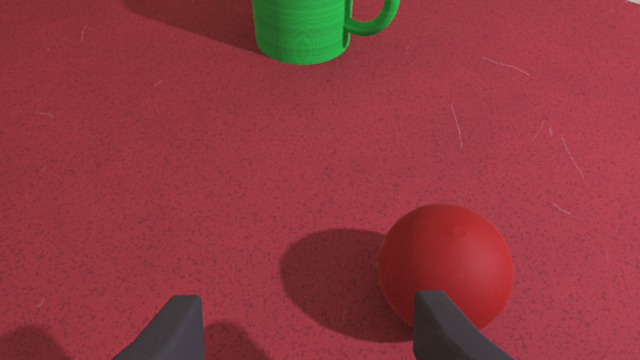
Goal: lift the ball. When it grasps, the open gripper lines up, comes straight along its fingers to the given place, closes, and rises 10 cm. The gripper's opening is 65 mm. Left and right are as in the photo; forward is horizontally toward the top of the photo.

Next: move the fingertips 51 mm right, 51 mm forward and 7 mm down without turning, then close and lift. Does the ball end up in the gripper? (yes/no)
no
